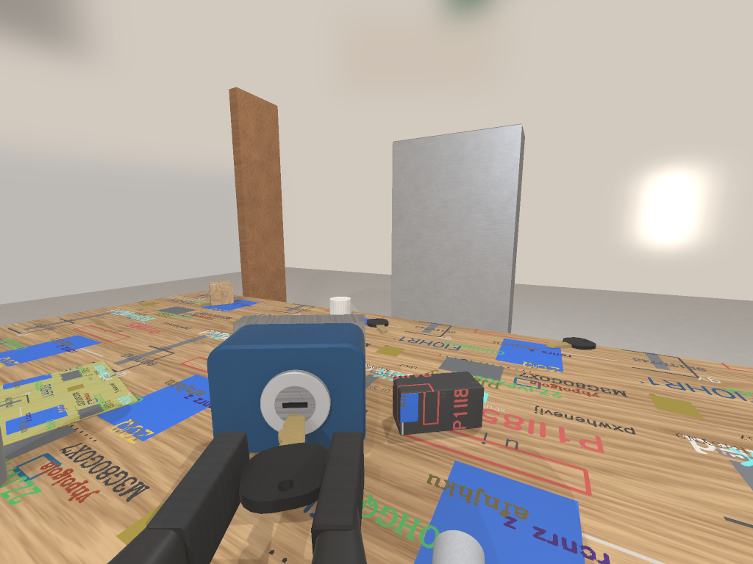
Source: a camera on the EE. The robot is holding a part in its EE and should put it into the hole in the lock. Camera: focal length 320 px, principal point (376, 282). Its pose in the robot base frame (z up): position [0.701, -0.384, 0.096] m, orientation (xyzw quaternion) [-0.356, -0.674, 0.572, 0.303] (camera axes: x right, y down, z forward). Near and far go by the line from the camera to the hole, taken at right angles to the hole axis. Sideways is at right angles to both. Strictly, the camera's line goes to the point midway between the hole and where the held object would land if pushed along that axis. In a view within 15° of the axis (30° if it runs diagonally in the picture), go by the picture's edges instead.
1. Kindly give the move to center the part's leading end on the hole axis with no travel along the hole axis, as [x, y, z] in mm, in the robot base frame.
[-0.3, 0.4, 2.9]

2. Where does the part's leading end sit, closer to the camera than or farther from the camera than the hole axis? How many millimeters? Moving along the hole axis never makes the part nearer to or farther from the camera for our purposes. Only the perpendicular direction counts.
2.9 mm farther

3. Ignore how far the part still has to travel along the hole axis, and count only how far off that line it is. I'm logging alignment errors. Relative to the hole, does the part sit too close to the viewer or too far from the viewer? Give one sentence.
It sits too far from the viewer.

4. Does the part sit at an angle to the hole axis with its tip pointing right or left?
left

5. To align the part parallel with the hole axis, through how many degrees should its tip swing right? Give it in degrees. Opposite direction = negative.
7.0

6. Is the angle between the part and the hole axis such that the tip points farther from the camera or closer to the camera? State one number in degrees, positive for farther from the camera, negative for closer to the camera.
8.9

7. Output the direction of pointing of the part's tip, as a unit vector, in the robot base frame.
[-0.68, -0.73, -0.10]
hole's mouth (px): (295, 405)
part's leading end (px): (292, 416)
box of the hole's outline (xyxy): [282, 402, 307, 408]
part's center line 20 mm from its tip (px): (289, 449)
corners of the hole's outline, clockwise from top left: (282, 402), (307, 402), (307, 407), (282, 408)
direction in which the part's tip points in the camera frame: [-0.22, -0.06, 0.97]
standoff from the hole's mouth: 2.5 mm
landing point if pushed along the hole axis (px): (293, 412)
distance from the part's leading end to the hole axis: 3.0 mm
